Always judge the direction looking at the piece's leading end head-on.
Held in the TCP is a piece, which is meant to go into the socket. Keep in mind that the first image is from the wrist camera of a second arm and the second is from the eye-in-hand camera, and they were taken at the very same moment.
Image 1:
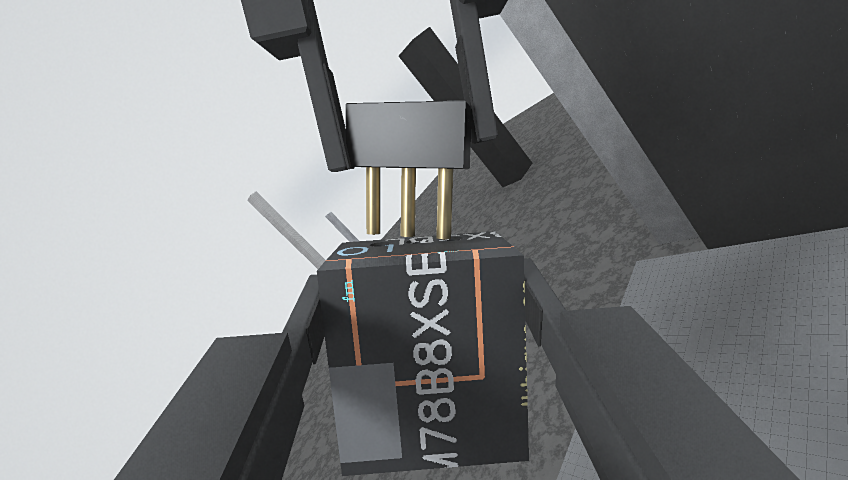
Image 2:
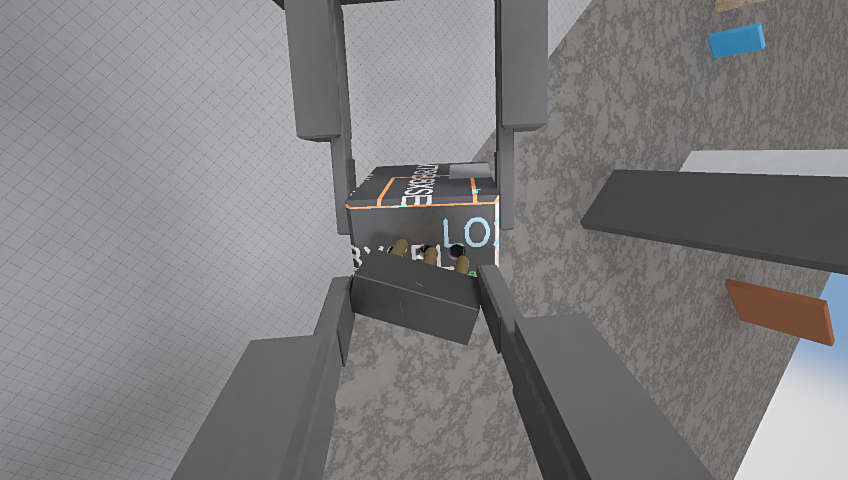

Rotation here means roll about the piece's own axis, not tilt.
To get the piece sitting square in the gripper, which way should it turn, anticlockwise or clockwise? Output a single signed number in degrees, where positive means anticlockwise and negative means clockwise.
-16
